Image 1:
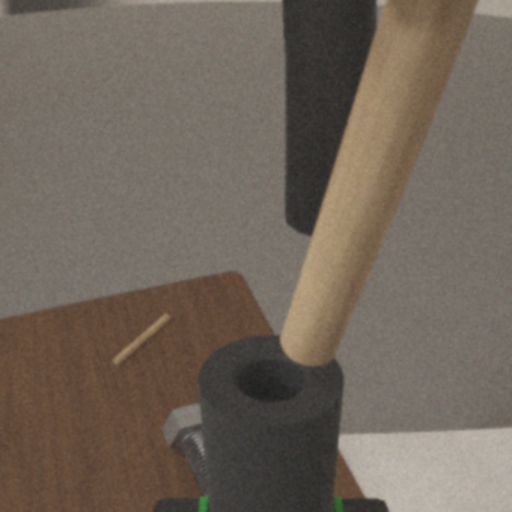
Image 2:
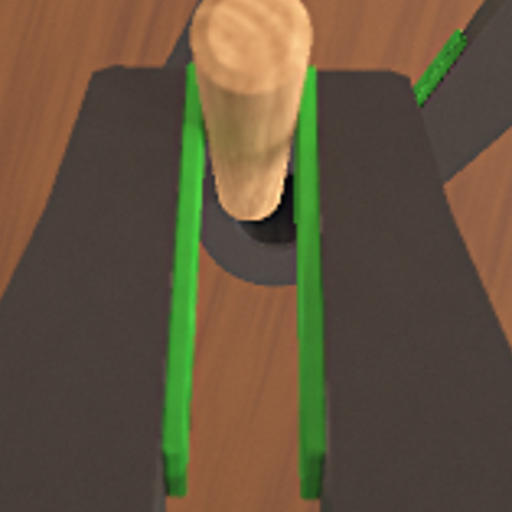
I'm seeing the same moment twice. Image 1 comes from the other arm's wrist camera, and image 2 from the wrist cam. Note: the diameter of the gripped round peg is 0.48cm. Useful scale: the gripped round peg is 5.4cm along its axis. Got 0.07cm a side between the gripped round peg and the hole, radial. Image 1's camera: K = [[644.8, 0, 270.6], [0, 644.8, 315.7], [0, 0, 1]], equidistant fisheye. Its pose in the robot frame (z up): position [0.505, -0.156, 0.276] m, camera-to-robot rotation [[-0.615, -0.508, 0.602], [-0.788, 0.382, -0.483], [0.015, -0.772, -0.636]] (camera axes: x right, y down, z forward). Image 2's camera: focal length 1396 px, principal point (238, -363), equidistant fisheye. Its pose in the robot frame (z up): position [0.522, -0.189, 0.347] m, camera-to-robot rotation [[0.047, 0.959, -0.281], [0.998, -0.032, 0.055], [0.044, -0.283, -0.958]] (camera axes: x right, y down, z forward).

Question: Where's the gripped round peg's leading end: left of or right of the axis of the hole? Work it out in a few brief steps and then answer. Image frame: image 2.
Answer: Tip at (249, 191), hole at (275, 210)
Gap along the axis ≈ 3.6 mm
Pushed straight in, it lands at (249, 181)
Its miss has a component of 26.1 px left
Scale that way ≈ 12.75 px/mm
Offset = 26.1 / 12.75 = 2.0 mm
Answer: Left

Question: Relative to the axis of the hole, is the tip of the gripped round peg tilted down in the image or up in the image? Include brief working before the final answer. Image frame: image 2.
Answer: Tip at (249, 191)
50 mm back along its center line: (250, 53)
If it were straight, that would be at (245, 436)
The difference has a component of 369.2 px up in the image
At about 22.52 px/mm, that's 369.2 / 22.52 = 16.4 mm
Its tail end leans asin(16.4 / 50) = 19° that way, so its tip points down in the image
Answer: Down

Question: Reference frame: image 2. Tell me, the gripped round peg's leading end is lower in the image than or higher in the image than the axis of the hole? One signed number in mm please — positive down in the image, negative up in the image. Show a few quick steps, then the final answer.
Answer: Tip at (249, 191), hole at (275, 210)
Gap along the axis ≈ 3.6 mm
Pushed straight in, it lands at (249, 181)
Its miss has a component of 28.6 px up in the image
Scale that way ≈ 12.03 px/mm
Offset = 28.6 / 12.03 = 2.4 mm
Answer: -2.4

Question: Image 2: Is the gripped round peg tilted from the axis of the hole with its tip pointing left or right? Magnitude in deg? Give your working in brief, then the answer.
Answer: Tip at (249, 191)
50 mm back along its center line: (250, 53)
If it were straight, that would be at (245, 436)
The difference has a component of 5.2 px right
At about 24.2 px/mm, that's 5.2 / 24.2 = 0.2 mm
Its tail end leans asin(0.2 / 50) = 0° that way
Answer: 0 degrees
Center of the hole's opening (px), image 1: (271, 376)
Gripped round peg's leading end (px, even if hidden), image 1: (307, 348)
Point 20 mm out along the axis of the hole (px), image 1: (271, 158)
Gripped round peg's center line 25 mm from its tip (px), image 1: (401, 87)
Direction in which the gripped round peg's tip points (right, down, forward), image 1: [-0.19, 0.65, 0.74]
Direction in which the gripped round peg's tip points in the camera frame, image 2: [0.01, 0.49, 0.87]
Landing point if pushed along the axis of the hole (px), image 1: (305, 381)

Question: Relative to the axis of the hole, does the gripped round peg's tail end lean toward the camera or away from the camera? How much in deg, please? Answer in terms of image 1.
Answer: Toward, 16 degrees

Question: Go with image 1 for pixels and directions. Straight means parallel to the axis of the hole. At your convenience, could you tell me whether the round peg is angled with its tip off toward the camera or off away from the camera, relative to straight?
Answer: Away
